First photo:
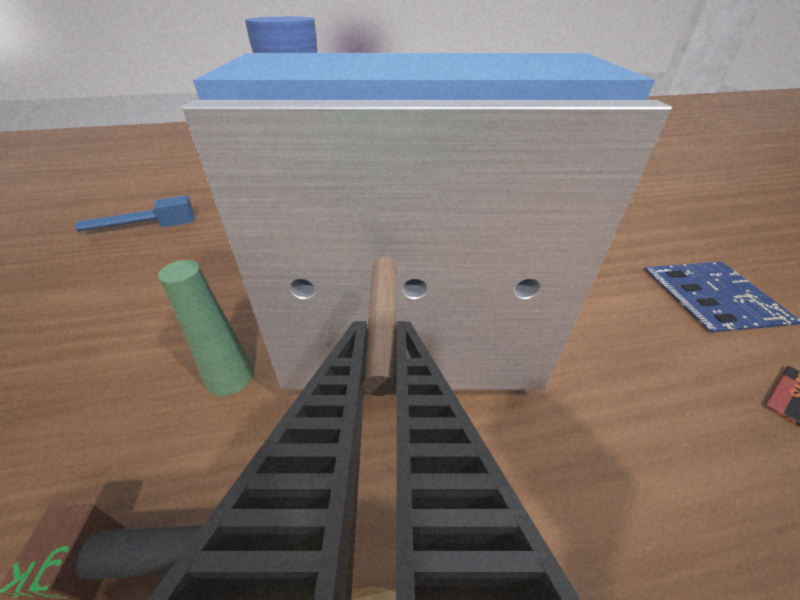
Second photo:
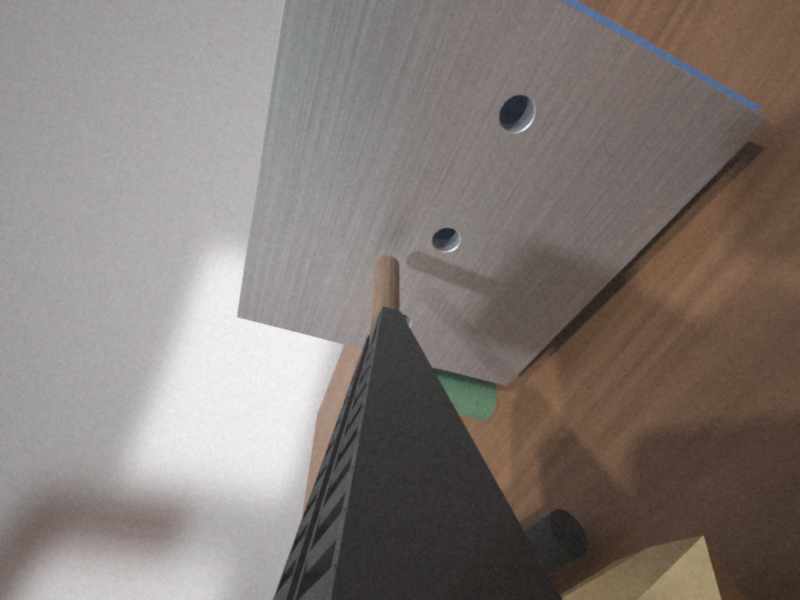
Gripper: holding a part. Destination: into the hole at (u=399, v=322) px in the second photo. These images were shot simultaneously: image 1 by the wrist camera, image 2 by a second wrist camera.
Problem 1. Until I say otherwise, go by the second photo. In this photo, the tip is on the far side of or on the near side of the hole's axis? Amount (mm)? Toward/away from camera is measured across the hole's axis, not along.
Near side, 33.1 mm

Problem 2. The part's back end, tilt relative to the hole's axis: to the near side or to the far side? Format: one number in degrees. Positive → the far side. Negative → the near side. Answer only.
0

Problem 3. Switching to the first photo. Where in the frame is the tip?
(384, 266)

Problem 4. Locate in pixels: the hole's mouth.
(302, 288)

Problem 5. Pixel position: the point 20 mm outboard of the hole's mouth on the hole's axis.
(289, 330)

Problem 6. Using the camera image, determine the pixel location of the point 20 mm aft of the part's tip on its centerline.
(382, 312)

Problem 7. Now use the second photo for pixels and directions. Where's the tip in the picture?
(387, 265)

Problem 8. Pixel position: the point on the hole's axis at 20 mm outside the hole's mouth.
(400, 364)

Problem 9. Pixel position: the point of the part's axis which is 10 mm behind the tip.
(386, 286)

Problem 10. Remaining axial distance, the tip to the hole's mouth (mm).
8.6 mm

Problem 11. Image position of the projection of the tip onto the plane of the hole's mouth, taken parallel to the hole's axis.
(387, 249)

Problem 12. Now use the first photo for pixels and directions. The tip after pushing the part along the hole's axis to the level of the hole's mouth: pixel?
(385, 251)

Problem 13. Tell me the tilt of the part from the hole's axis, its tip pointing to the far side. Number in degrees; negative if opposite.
0

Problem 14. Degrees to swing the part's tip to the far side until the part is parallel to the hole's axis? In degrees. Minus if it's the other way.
0
